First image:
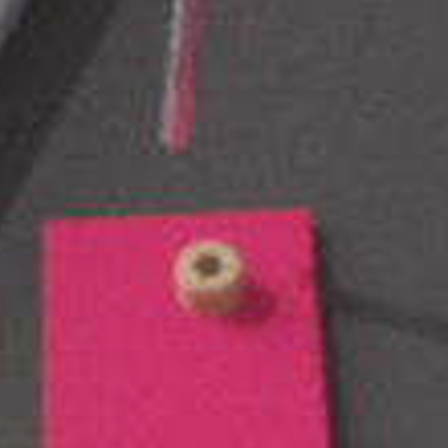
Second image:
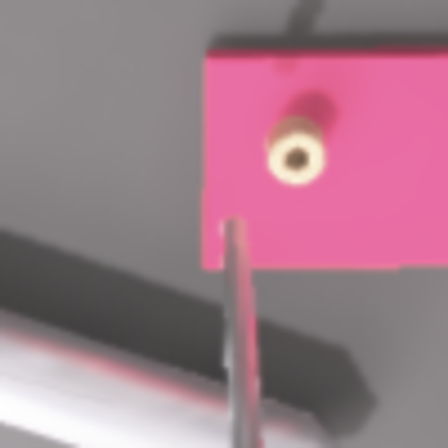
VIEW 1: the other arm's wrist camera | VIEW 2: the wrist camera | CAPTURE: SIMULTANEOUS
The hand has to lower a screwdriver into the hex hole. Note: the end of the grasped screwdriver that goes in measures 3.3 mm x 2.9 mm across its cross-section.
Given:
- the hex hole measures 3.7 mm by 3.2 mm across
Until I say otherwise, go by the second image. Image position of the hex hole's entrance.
[297, 159]

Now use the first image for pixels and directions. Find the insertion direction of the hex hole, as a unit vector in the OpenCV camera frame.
[0.05, 0.63, 0.78]

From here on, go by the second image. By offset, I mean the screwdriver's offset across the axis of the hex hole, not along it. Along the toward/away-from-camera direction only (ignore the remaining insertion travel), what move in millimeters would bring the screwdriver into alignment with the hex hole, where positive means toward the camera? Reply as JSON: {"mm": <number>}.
{"mm": 2}

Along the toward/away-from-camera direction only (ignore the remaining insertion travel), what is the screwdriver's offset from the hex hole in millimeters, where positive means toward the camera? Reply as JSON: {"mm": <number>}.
{"mm": -2}

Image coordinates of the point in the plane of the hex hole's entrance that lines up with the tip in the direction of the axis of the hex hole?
[229, 181]

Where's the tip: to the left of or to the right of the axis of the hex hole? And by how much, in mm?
Left, 9 mm

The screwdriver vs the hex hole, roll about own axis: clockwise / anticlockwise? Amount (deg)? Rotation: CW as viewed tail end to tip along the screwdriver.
Unclear from this view: probably between 33.0 degrees clockwise and 8.0 degrees anticlockwise. A closer look or another angle would help.

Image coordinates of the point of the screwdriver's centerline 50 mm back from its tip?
[245, 412]

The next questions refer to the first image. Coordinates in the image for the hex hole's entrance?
[209, 265]

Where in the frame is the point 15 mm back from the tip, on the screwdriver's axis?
[186, 45]

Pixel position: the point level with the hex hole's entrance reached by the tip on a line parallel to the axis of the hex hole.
[179, 206]

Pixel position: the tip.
[176, 140]

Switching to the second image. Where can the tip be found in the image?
[234, 226]

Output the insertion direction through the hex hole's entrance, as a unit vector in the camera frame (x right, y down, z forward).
[-0.03, -0.56, 0.83]

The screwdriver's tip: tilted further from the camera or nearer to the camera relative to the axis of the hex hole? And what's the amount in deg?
Further, 6.7 degrees

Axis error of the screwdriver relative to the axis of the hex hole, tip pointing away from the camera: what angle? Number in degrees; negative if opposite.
6.7

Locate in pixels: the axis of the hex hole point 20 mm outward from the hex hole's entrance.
[310, 236]

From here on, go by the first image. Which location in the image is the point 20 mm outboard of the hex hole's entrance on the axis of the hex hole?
[204, 150]
